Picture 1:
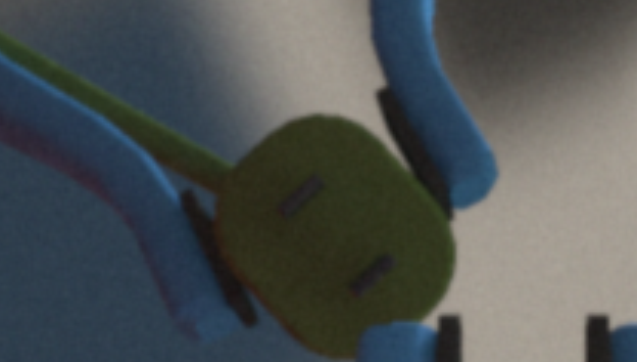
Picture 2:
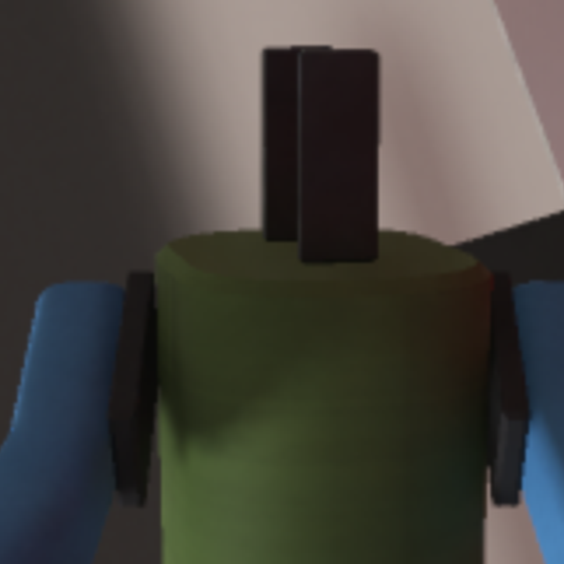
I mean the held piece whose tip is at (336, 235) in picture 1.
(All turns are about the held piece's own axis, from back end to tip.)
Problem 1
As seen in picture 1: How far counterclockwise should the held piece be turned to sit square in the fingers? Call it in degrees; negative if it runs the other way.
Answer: -14.8
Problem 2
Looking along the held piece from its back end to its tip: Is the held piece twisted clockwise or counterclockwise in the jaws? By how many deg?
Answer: Clockwise, 14.8°
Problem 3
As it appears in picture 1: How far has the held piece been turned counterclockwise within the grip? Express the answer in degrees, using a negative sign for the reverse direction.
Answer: +14.8
